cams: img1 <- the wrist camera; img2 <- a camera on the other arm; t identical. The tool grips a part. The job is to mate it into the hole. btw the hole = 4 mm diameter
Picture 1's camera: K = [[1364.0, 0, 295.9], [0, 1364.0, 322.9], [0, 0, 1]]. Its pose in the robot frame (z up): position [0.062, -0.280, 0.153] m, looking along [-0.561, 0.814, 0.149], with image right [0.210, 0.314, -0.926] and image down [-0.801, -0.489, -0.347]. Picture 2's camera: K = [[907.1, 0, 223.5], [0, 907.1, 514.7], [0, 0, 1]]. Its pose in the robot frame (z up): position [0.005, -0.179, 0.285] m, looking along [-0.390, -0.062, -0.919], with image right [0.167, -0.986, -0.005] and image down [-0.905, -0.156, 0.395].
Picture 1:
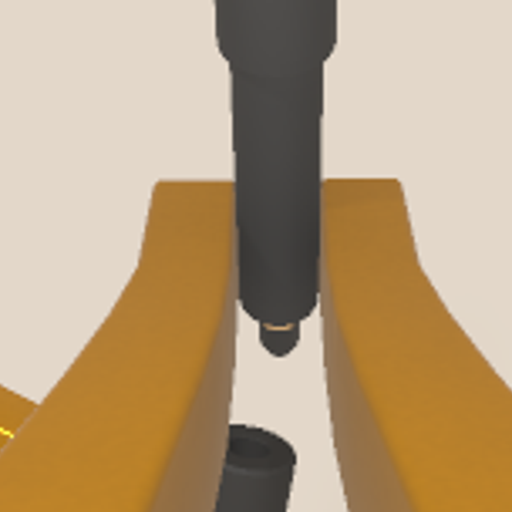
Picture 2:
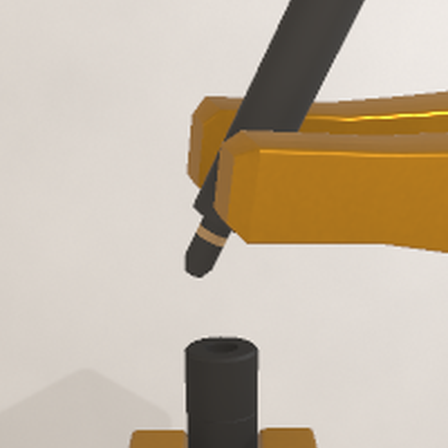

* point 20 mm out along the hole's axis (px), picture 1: (283, 248)
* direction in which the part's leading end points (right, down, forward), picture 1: [0.00, 0.65, 0.76]
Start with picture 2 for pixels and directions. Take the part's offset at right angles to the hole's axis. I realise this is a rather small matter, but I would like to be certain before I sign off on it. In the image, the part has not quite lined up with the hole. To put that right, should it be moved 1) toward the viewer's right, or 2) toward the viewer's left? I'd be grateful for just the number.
1
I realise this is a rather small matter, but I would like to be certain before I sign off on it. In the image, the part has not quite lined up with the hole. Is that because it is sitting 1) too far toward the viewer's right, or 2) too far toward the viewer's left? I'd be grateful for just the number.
2
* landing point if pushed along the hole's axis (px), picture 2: (195, 346)
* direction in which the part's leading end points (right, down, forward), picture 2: [-0.45, 0.77, 0.45]
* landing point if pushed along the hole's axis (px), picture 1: (263, 433)
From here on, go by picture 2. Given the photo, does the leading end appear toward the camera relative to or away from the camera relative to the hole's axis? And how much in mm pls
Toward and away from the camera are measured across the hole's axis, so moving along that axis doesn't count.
away, 1 mm
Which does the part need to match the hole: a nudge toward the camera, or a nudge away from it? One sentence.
It needs a nudge toward the camera.
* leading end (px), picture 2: (193, 273)
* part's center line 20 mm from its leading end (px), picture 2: (271, 113)
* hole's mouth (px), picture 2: (221, 347)
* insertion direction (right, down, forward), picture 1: [-0.17, 0.91, 0.39]
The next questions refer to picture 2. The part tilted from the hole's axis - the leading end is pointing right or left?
left
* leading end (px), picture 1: (279, 347)
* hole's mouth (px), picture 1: (248, 446)
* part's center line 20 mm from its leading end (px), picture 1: (277, 192)
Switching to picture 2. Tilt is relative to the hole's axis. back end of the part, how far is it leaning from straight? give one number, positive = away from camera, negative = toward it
-2°
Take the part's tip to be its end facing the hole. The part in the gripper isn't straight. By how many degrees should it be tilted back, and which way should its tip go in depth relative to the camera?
2°, tip toward the camera
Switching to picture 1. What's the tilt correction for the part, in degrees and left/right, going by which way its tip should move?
7° left
